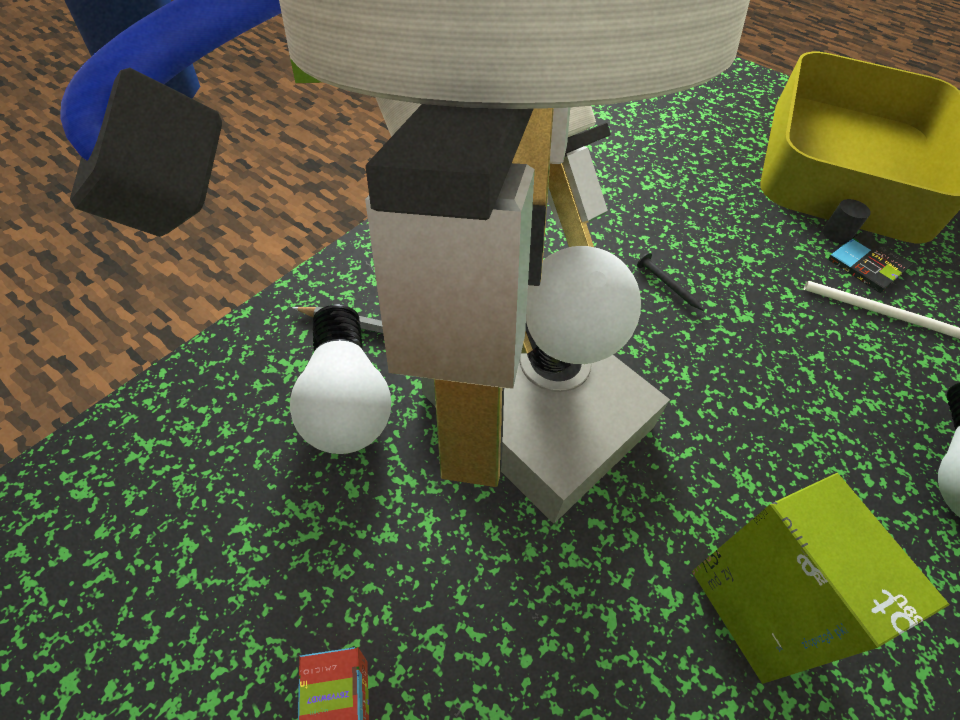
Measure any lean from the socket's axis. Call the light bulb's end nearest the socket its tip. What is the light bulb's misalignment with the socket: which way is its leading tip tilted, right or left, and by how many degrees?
Left, 8 degrees

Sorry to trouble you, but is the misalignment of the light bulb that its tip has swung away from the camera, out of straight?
Yes

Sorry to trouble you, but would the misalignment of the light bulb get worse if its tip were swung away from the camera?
Yes

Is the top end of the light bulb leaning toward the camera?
Yes

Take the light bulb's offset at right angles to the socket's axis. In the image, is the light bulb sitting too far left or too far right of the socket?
Left

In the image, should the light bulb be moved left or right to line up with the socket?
Right

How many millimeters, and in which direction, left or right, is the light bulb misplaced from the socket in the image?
4.0 mm, left

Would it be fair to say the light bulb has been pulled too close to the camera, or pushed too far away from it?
pulled
